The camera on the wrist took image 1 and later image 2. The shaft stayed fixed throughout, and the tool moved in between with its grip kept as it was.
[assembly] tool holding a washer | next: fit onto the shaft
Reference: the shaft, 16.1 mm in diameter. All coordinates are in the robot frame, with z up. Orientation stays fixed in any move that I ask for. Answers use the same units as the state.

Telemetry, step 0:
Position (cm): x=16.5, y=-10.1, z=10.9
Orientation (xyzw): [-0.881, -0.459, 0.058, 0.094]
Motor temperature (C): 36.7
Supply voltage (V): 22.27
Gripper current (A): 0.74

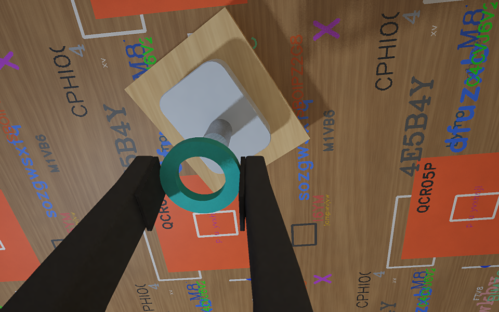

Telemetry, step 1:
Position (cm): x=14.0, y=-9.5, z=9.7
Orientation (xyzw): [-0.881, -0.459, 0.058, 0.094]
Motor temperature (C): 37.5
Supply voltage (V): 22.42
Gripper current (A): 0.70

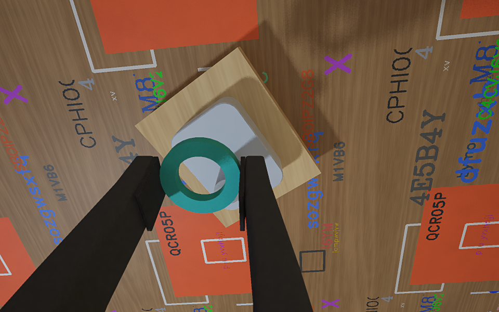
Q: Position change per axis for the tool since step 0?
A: x=-2.5, y=0.6, z=-1.2
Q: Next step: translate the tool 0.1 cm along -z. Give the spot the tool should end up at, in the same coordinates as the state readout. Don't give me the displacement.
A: x=14.0, y=-9.5, z=9.6
